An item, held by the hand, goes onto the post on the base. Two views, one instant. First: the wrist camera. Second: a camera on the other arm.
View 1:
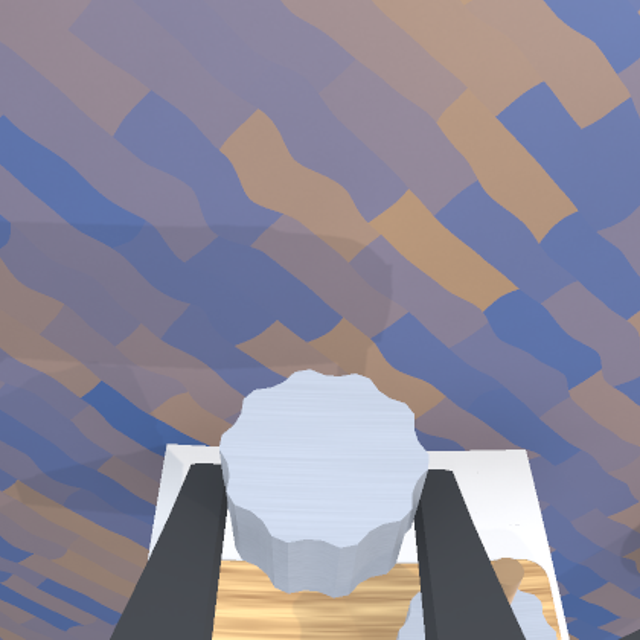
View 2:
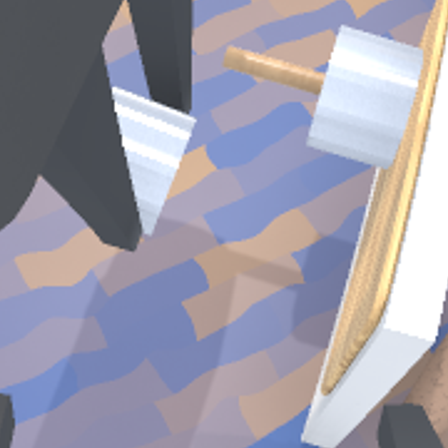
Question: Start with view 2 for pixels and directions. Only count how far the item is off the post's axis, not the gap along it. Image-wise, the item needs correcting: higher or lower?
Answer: Higher
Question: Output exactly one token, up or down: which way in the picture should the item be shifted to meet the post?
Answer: up
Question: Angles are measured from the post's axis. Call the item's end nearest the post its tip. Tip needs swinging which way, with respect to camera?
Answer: Toward the camera.
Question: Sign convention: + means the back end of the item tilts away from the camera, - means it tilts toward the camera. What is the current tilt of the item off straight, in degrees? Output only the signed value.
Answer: -9
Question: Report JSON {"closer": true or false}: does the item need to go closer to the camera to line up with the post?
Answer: {"closer": false}
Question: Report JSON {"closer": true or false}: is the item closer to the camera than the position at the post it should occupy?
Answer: {"closer": true}
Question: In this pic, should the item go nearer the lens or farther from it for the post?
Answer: Farther
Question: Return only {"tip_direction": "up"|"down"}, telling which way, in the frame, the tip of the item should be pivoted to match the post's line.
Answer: {"tip_direction": "up"}
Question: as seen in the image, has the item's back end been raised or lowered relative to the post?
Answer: it's been raised.
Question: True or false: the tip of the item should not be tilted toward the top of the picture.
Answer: False
